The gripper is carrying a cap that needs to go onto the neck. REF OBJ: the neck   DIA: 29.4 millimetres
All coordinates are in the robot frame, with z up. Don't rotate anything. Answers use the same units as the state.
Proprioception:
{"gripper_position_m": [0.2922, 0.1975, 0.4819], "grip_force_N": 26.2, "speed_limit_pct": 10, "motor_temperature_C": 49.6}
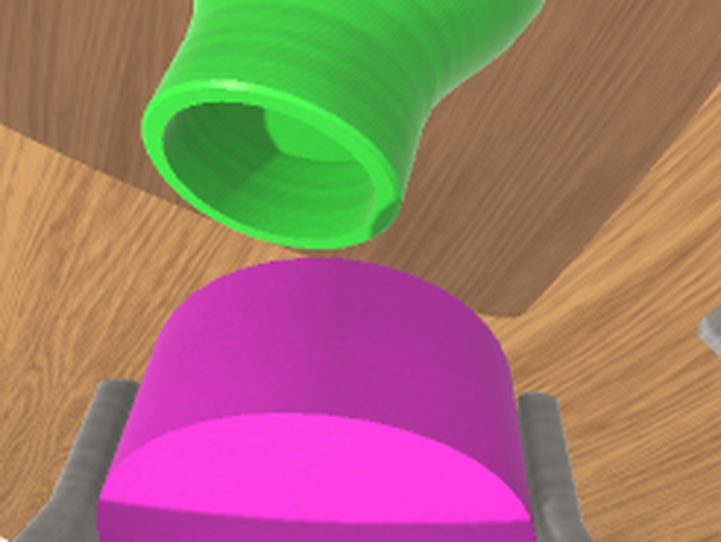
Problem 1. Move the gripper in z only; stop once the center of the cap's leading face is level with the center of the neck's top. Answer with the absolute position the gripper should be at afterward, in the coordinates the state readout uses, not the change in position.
[0.2922, 0.1975, 0.4599]
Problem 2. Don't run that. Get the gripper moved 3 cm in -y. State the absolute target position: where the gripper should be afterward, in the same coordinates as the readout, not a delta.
[0.2922, 0.1675, 0.4819]
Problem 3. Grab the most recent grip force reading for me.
26.2 N
